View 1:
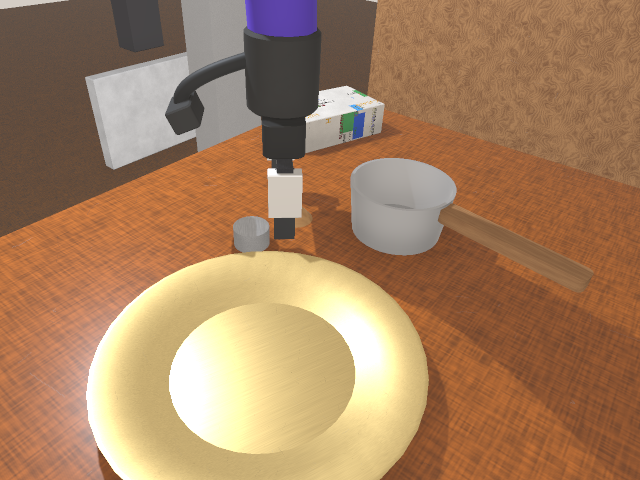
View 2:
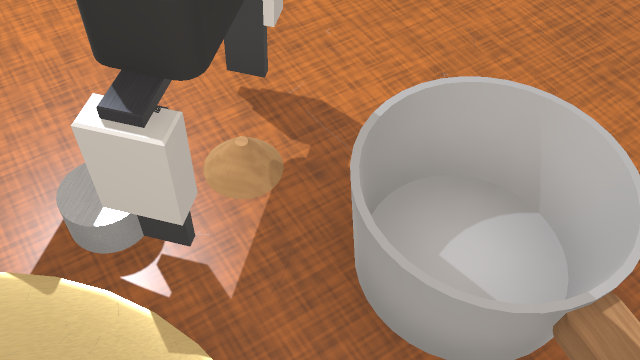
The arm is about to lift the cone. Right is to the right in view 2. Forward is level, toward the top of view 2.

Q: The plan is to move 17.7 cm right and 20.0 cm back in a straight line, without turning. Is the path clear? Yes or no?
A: No
